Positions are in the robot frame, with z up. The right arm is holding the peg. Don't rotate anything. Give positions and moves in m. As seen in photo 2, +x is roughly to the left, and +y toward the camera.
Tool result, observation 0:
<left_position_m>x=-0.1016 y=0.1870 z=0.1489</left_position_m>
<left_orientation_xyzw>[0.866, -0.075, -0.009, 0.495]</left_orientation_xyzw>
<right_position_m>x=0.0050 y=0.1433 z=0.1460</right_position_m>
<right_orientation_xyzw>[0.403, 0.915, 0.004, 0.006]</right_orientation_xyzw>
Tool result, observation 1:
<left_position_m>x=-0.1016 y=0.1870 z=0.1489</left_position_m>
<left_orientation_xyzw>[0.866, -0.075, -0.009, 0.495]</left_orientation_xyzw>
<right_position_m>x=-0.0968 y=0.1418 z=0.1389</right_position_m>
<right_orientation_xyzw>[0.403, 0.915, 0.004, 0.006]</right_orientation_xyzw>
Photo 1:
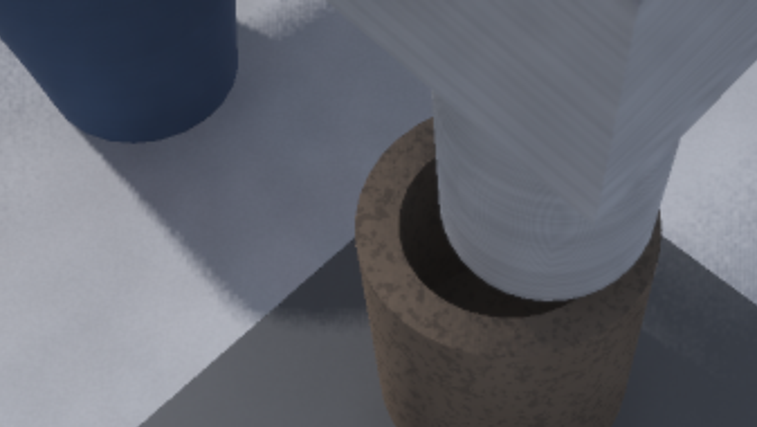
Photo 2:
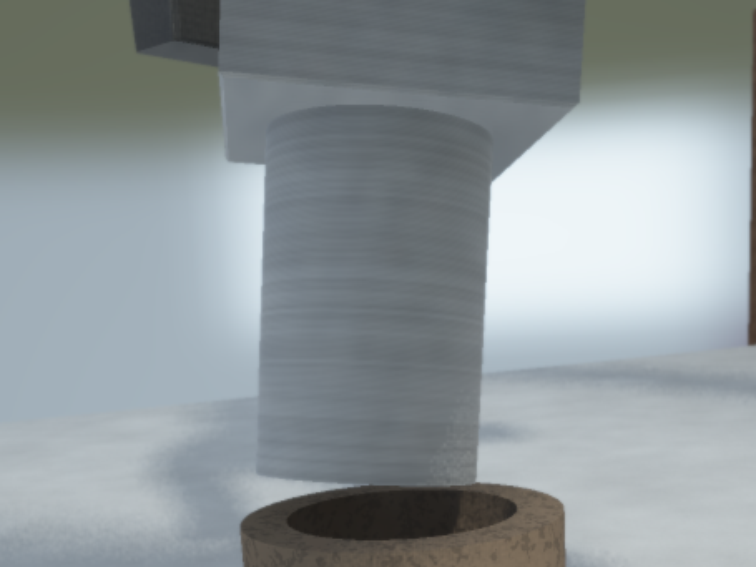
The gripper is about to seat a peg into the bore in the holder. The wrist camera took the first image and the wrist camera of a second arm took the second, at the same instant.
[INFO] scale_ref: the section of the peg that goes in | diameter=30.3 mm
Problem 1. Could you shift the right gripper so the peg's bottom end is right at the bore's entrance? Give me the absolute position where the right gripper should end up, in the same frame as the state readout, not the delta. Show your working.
Now at x=-0.0968 y=0.1418 z=0.1389
Move by x=-0.0041 y=0.0036 z=-0.0045
x: -0.0968 - 0.0041 = -0.1009
y: 0.1418 + 0.0036 = 0.1454
z: 0.1389 - 0.0045 = 0.1344
So: x=-0.1009 y=0.1454 z=0.1344
